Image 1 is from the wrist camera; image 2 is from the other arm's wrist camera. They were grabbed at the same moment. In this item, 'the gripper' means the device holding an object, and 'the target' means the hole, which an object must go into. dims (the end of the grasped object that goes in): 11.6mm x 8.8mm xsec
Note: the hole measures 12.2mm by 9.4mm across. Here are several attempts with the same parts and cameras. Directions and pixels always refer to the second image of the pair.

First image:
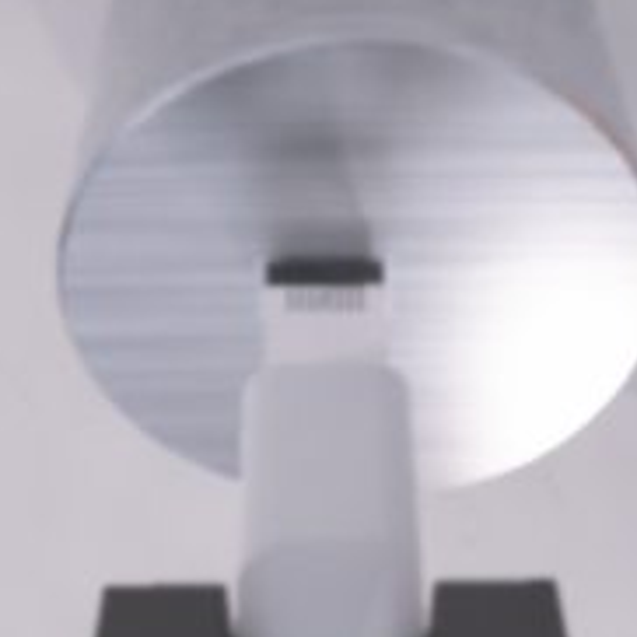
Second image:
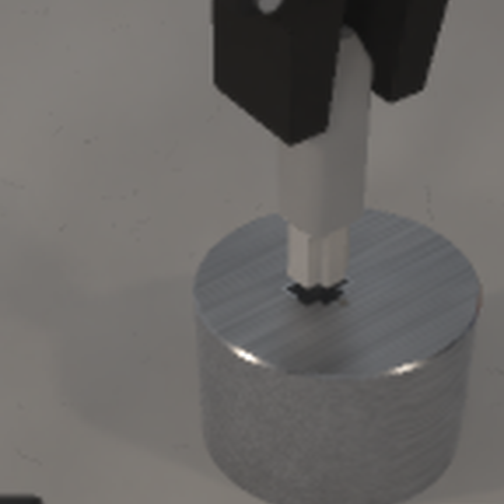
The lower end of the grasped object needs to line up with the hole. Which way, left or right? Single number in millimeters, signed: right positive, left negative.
0

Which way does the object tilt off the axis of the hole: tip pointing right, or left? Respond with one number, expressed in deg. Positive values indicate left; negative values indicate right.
0

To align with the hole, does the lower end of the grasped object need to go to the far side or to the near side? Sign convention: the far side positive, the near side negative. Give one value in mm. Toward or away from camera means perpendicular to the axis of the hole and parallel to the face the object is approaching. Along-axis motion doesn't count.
0

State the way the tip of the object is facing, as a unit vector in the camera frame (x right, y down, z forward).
[0.03, 0.74, 0.68]

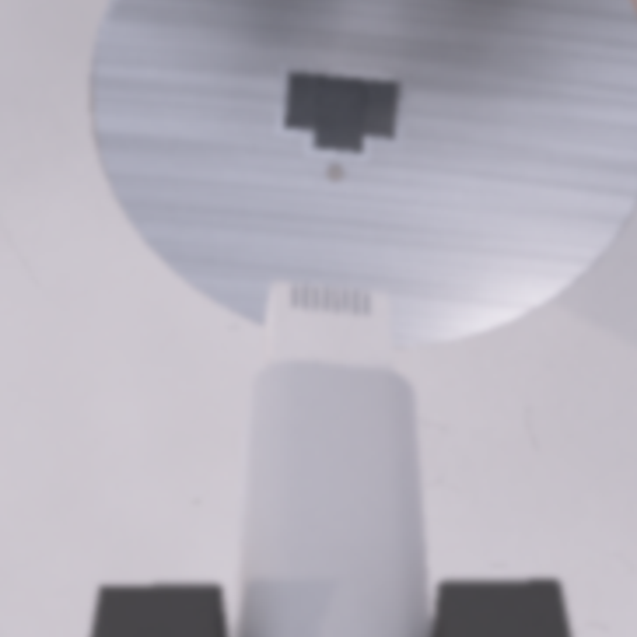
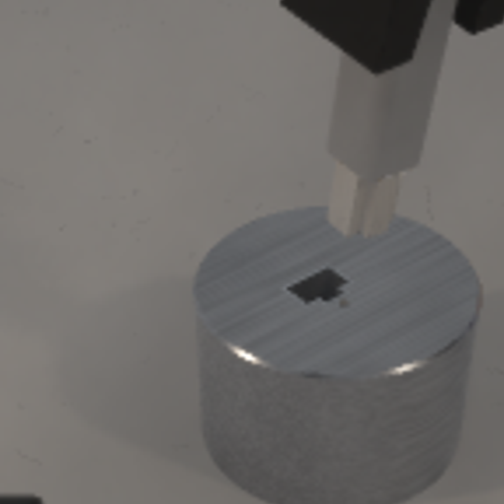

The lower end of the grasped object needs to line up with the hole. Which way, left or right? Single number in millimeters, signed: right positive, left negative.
-8

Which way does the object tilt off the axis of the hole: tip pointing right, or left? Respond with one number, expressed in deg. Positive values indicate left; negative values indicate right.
6

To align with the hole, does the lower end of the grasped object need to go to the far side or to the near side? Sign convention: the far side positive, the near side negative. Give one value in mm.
8

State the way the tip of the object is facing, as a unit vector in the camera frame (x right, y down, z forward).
[-0.08, 0.72, 0.69]

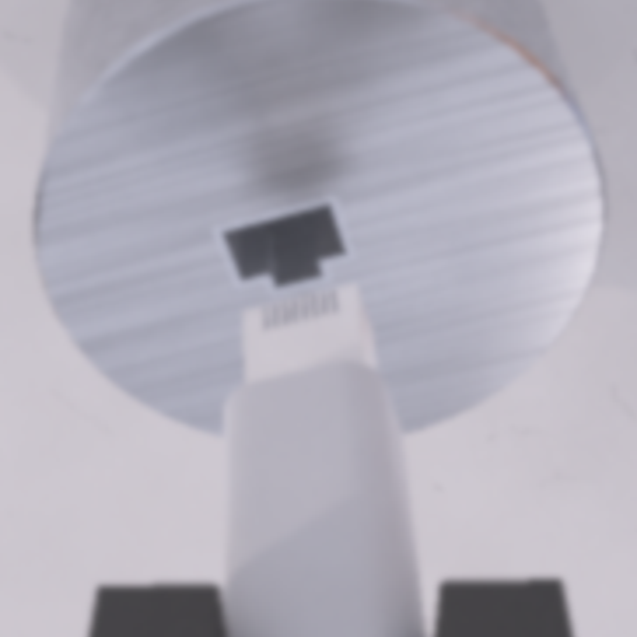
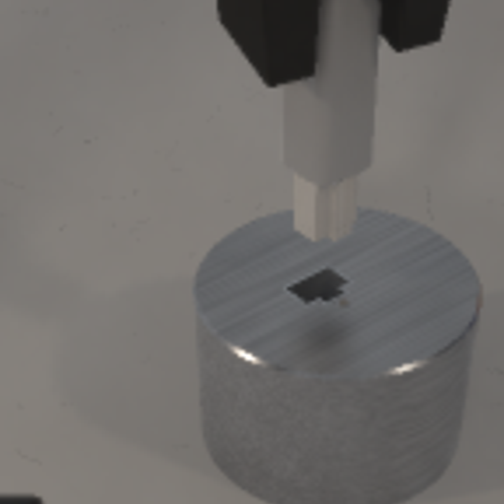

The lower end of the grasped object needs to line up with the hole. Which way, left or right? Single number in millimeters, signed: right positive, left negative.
-1

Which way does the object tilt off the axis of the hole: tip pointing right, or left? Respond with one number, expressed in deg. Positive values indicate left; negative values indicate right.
0

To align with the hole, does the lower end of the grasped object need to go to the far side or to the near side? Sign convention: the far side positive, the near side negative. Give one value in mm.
-2

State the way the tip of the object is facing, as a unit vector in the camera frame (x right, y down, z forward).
[0.04, 0.73, 0.68]

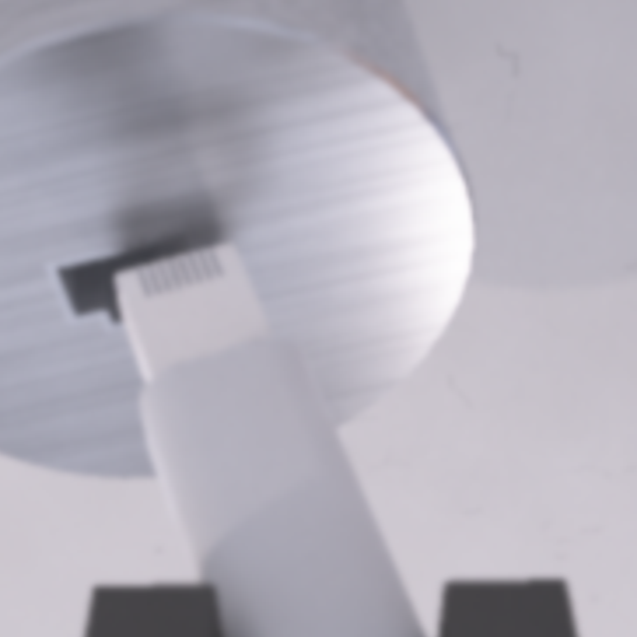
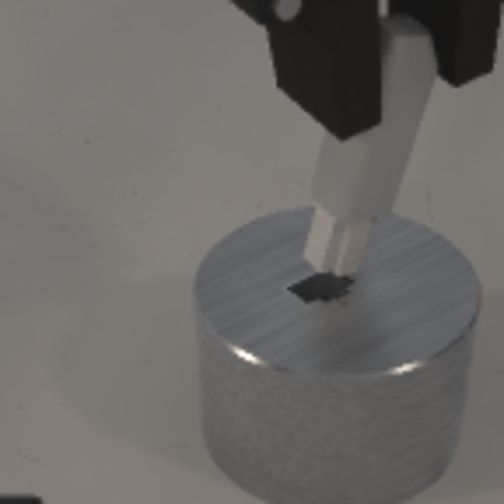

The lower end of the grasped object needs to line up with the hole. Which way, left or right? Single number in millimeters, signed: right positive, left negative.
-3

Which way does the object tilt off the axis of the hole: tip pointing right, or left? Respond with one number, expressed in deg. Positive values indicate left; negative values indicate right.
12

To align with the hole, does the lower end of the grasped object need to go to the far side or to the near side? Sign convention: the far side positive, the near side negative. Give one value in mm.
-5

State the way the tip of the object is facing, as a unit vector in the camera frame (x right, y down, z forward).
[-0.18, 0.73, 0.66]
